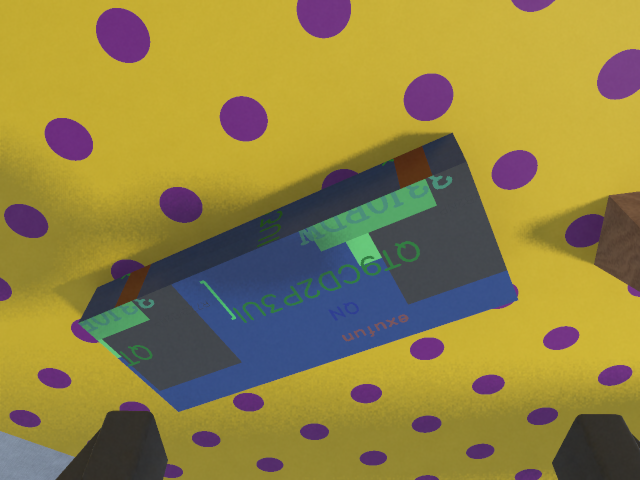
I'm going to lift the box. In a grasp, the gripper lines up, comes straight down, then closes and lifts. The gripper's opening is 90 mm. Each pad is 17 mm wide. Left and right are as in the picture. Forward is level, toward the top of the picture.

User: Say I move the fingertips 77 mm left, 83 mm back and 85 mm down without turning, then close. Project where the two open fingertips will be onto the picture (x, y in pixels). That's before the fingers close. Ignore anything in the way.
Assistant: [75, 370] and [271, 371]

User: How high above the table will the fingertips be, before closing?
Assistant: 6 mm

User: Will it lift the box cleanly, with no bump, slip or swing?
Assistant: No

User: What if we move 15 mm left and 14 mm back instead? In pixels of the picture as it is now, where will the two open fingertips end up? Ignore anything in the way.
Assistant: [109, 470] and [481, 473]

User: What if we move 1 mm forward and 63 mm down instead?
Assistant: [210, 258] and [488, 260]

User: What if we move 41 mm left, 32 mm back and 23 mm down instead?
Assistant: [64, 427] and [366, 429]
